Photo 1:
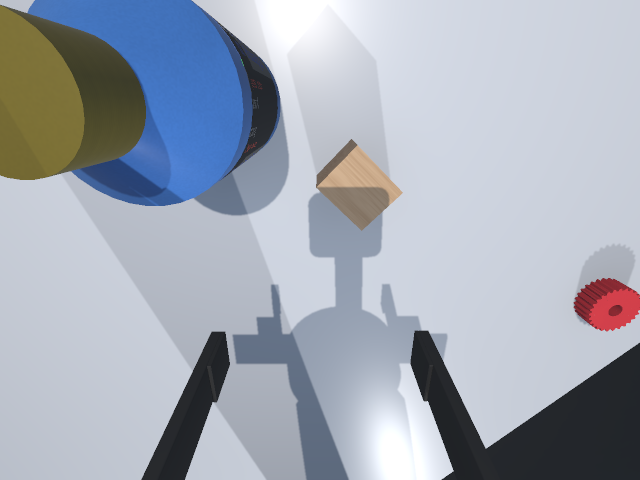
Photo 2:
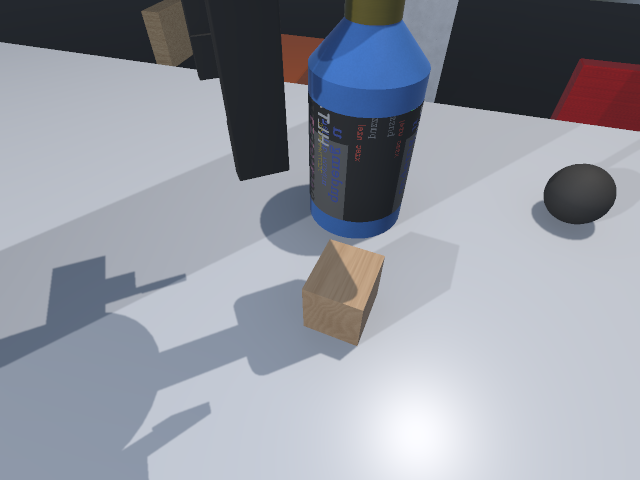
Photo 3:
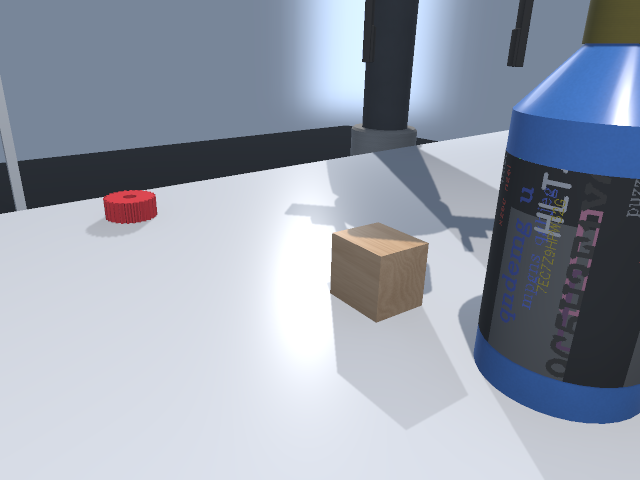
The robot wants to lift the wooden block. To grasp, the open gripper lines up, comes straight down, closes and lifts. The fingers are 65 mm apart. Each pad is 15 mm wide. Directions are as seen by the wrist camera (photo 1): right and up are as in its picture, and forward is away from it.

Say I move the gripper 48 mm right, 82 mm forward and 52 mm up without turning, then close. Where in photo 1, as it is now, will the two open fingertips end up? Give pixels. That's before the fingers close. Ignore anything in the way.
[344, 217] and [451, 217]

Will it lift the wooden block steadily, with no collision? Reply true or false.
false

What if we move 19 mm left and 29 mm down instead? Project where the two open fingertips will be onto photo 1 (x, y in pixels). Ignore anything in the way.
[173, 429] and [357, 428]

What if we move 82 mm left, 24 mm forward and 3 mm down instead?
[53, 335] and [205, 335]

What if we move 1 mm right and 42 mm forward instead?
[254, 318] and [389, 317]

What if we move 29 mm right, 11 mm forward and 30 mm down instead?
[310, 415] and [477, 415]
